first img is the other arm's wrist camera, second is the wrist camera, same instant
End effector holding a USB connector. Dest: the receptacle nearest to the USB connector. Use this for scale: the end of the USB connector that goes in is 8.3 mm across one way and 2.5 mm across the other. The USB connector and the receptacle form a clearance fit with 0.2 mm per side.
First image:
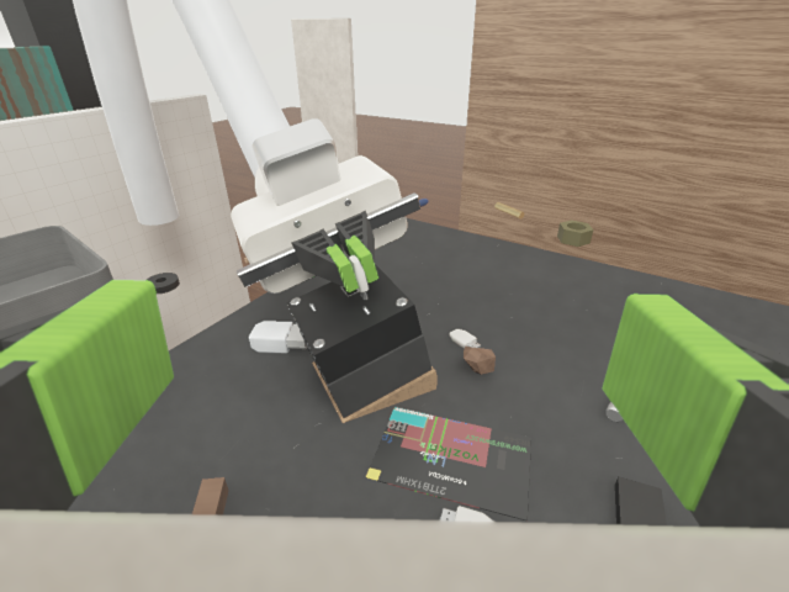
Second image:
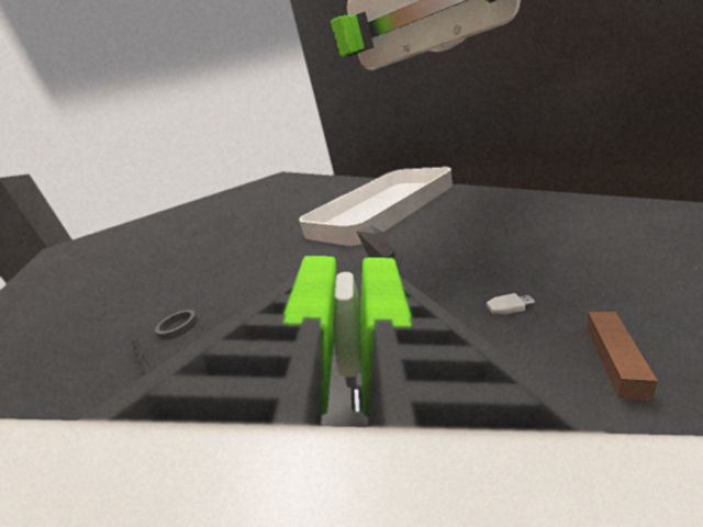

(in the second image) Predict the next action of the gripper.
Tilt the USB connector's back end 4° right and 5° away from the camera, pivoting on its leading end. Twist it 2° counterclockwise, as seen from its back end. Move the USB connector 1 mm right and 1 mm away from the camera. Then push it straight in.
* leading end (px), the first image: [364, 297]
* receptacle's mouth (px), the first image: [366, 309]
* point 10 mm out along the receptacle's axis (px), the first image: [361, 297]
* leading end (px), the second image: [351, 374]
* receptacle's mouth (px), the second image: [356, 397]
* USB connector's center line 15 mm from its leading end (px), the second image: [347, 325]
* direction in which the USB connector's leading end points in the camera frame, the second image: [0.05, 0.86, 0.51]
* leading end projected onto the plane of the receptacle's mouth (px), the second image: [351, 400]
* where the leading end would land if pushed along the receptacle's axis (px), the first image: [368, 308]
